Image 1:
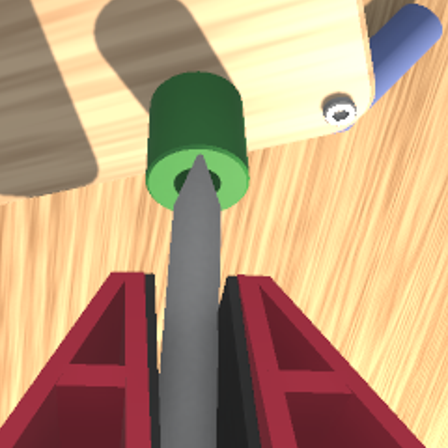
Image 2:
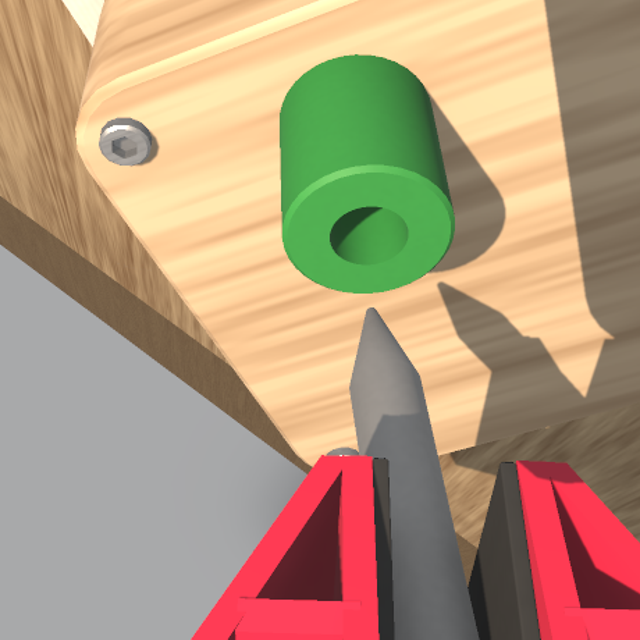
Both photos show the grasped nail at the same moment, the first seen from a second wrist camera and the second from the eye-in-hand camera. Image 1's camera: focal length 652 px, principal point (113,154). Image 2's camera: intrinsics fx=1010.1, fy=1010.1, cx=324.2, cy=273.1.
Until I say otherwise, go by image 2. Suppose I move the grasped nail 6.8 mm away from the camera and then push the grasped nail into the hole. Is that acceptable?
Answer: No. That move goes the wrong way. Swing the grasped nail's back end 3 degrees left and 3 degrees away from the camera, pivoting on its tip. Shift the grasped nail 6.8 mm toward the camera. Then guide it straight in.
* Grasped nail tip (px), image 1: (200,156)
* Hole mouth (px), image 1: (197,184)
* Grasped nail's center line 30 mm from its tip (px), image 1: (187,393)
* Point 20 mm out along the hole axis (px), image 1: (199,315)
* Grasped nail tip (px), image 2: (371,311)
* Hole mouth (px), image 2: (369,236)
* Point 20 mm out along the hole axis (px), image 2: (392,443)
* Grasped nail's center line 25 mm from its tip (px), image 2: (421,577)
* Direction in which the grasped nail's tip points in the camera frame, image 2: [-0.09, -0.66, 0.75]
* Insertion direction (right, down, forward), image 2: [-0.04, -0.70, 0.71]
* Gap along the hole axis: 1.7 mm
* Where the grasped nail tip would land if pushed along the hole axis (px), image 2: (369,296)
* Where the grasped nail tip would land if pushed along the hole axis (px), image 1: (200,147)
